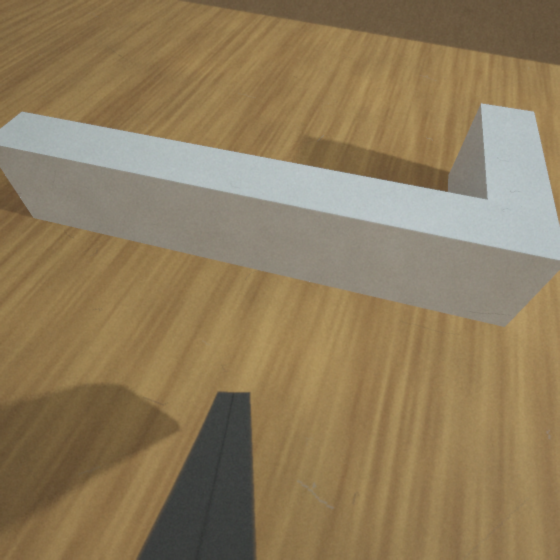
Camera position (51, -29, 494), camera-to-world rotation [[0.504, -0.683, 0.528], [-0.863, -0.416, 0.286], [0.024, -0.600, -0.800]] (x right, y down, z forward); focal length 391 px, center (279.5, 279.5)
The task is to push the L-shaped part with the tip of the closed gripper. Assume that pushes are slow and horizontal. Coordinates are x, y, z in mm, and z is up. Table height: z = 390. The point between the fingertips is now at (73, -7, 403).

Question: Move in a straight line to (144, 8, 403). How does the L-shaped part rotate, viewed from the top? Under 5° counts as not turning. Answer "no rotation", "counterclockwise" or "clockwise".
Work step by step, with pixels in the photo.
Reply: The push goes from (234, 410) to (315, 206).
In the photo, it goes mostly up.
The center of mass is at (315, 209). Projected to the push's height, it's at (314, 215).
The push's line passes through the center of mass.
Pushing up, through the center of mass, slides it with almost no turn.
Answer: no rotation

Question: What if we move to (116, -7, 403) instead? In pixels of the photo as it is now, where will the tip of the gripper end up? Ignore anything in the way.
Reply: (318, 283)

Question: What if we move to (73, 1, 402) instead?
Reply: (207, 394)
